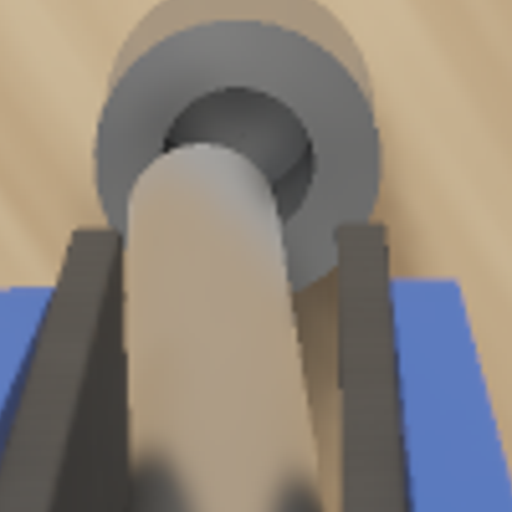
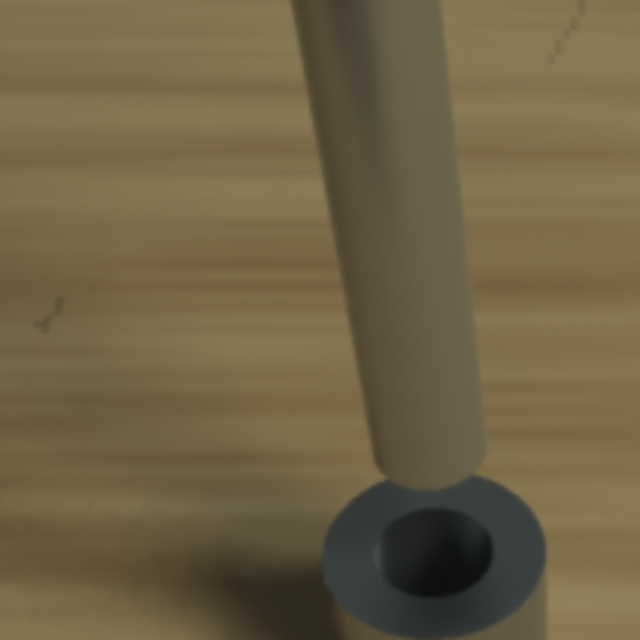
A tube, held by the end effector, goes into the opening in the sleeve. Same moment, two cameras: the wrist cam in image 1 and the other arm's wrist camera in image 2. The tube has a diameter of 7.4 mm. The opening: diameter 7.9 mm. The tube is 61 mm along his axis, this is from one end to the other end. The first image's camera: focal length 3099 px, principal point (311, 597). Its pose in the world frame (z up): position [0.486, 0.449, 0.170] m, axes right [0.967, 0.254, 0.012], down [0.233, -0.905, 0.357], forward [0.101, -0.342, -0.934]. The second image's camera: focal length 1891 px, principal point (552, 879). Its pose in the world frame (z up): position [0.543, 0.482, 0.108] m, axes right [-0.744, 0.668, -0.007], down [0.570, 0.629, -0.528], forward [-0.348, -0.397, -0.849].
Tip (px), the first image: (202, 217)
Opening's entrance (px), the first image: (237, 163)
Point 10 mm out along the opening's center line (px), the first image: (235, 210)
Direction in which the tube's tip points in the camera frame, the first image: [-0.05, -0.37, 0.93]
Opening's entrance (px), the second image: (434, 552)
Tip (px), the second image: (430, 446)
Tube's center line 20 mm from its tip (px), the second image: (392, 186)
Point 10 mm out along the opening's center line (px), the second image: (424, 443)
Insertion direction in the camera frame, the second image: [0.01, 0.53, 0.85]
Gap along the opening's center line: 8 mm
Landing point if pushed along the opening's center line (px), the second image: (437, 530)
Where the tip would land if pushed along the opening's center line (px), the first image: (205, 181)
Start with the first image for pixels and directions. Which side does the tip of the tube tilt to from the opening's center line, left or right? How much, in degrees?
2.3° left
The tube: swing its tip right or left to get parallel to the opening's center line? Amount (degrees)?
2.3° right
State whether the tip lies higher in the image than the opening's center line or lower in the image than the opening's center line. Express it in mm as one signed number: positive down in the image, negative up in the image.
1
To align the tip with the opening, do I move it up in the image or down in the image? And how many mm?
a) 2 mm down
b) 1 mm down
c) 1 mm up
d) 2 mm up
c
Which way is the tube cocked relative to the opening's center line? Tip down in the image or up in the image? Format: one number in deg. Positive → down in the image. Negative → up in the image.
-1.1
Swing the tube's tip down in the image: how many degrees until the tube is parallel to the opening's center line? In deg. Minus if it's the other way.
1.1
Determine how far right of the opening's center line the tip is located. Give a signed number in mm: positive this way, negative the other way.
-2
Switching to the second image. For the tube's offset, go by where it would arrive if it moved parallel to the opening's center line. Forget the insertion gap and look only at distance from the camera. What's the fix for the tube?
Move it toward the camera.
